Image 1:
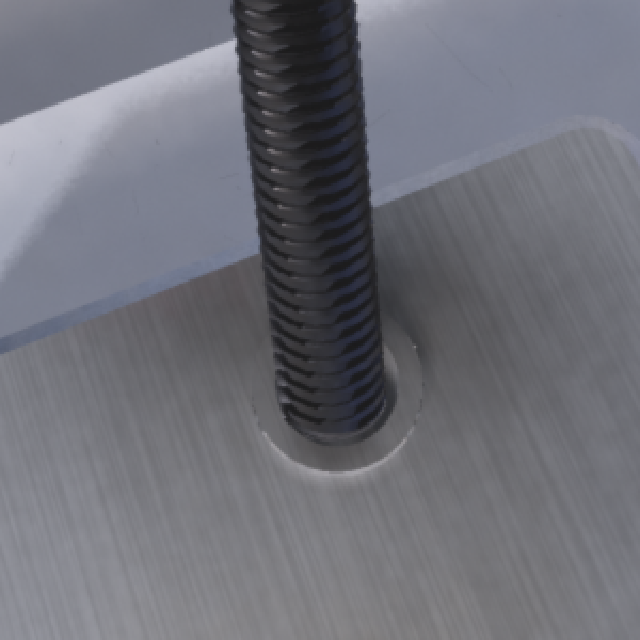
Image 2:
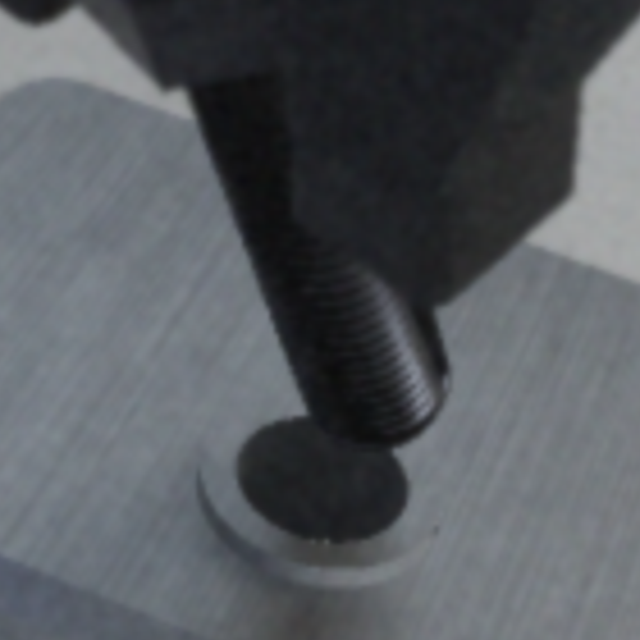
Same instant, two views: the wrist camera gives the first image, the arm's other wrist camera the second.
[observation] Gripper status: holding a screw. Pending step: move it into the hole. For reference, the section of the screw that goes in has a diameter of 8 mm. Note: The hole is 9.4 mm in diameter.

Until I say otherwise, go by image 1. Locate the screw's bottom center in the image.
(333, 401)

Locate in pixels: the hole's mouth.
(337, 383)

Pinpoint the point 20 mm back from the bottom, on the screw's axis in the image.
(311, 183)

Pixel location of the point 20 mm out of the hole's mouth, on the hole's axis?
(335, 306)

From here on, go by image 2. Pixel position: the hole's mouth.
(322, 478)

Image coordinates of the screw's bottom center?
(376, 384)

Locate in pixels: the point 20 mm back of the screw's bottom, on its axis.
(322, 216)

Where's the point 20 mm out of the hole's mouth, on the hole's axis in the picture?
(392, 182)

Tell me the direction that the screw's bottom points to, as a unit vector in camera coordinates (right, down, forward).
[0.13, 0.52, 0.84]

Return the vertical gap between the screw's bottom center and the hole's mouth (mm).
5

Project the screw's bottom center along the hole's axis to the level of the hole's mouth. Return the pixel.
(358, 458)

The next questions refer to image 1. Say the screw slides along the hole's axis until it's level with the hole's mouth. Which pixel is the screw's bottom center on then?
(333, 418)

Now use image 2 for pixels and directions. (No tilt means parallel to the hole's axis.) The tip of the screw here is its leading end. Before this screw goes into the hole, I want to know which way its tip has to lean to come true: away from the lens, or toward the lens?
Toward the lens

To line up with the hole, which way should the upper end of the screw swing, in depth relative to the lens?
Away from the lens

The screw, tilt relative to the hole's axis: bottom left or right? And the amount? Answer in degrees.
12.5° right

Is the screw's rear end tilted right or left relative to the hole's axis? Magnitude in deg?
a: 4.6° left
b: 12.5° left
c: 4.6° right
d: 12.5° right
b

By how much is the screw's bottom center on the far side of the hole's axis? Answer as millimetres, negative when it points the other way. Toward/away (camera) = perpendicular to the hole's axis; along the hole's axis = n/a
+2
